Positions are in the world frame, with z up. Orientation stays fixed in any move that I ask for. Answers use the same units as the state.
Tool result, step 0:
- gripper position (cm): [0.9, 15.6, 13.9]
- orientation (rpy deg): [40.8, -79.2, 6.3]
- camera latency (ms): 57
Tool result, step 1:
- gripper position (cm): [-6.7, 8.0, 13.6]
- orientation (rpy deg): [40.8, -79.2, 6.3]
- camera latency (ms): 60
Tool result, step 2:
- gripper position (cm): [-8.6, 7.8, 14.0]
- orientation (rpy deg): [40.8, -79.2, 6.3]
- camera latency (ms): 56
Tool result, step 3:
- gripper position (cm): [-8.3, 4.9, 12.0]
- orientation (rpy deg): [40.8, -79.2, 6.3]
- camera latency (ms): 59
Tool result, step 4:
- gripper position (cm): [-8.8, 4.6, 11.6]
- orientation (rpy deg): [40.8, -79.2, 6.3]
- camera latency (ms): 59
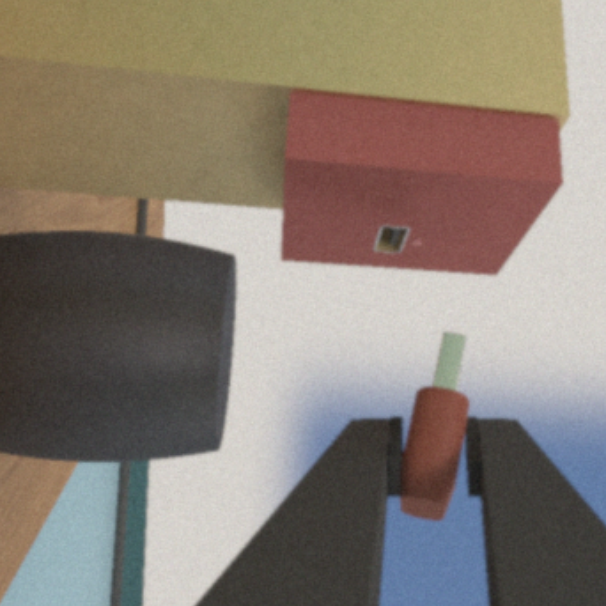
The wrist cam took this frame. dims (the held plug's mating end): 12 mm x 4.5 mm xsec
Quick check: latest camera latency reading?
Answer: 59 ms
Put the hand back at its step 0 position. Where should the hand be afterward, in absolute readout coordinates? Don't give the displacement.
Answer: [0.9, 15.6, 13.9]
